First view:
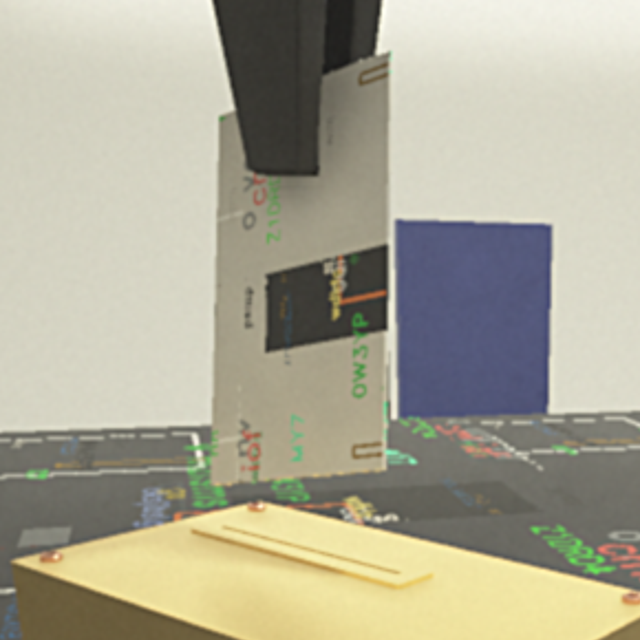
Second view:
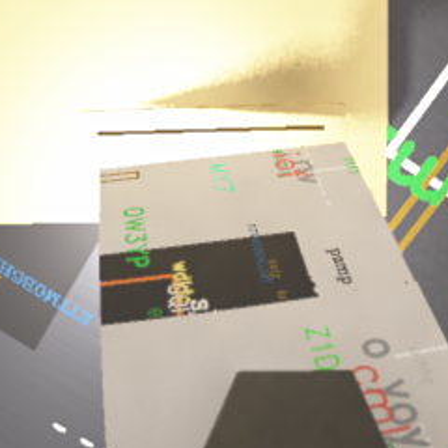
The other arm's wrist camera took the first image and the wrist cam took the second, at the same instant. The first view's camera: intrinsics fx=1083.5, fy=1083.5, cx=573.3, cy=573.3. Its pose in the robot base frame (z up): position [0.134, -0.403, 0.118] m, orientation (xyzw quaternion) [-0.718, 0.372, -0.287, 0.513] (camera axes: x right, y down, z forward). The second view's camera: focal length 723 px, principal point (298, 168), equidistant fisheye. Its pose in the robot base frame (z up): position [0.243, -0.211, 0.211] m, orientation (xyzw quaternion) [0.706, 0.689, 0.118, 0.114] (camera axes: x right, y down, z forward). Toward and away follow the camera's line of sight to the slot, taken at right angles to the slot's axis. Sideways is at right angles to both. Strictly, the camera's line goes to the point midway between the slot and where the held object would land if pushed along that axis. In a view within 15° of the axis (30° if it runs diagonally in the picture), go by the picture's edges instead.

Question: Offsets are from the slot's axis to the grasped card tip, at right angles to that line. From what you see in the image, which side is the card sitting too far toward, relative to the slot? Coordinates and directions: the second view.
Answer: The right

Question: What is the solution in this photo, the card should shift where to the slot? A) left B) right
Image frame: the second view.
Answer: A

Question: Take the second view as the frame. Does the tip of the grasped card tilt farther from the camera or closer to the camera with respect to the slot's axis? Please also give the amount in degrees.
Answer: Closer, 11°

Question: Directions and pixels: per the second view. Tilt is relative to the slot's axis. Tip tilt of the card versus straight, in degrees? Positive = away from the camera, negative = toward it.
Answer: -11°

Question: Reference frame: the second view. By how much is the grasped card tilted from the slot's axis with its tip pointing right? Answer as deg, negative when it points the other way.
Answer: -17

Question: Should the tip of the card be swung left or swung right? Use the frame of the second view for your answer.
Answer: It should be swung right.

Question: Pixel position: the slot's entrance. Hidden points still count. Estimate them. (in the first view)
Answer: (305, 548)

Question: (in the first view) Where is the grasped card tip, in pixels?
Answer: (292, 478)

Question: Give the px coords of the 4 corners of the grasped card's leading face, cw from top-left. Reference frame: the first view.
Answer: (214, 484), (377, 470), (381, 470), (217, 485)

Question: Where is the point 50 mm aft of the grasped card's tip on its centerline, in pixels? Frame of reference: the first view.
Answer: (297, 248)

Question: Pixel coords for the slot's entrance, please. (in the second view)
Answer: (208, 130)

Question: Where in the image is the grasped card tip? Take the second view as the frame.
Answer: (223, 155)

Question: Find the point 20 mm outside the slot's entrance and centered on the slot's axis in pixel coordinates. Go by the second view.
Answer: (197, 156)

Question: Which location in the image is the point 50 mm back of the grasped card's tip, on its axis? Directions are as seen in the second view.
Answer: (267, 324)

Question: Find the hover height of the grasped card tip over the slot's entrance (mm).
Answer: 14.5 mm

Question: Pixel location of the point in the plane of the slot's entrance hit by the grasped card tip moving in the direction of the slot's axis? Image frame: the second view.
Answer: (229, 136)

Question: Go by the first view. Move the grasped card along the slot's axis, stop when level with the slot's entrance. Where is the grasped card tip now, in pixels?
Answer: (295, 542)
